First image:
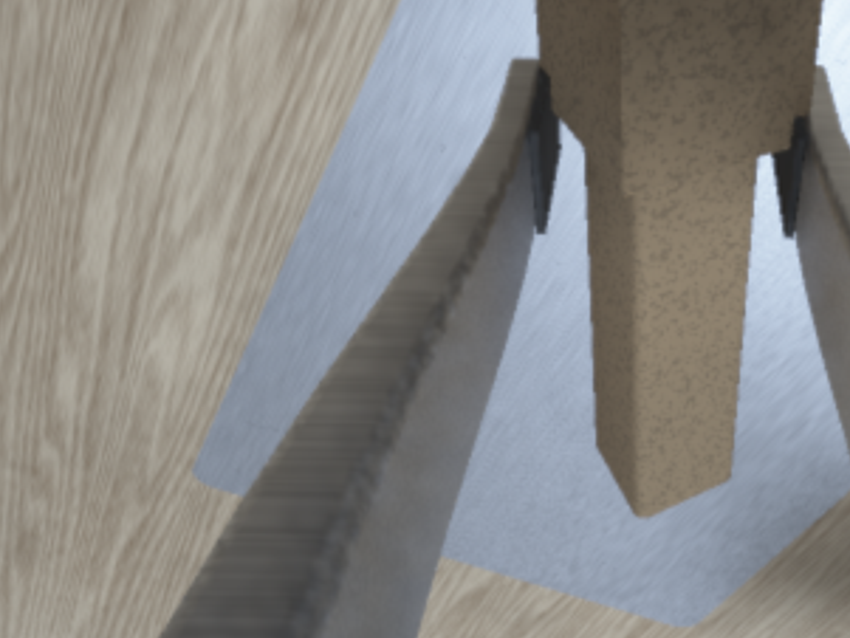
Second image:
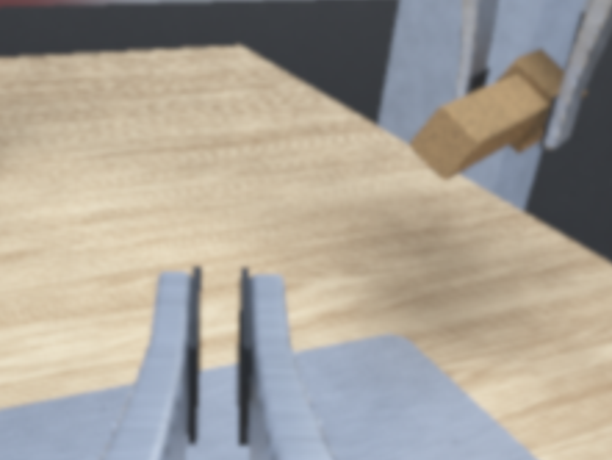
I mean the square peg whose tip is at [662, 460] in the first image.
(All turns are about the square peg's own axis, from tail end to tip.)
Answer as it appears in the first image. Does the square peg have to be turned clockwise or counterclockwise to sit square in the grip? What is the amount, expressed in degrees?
clockwise, 28°
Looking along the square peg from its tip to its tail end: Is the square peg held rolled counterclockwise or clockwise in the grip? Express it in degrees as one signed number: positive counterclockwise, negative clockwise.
-28
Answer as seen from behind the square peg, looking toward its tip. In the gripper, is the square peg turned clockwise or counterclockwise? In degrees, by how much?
counterclockwise, 28°
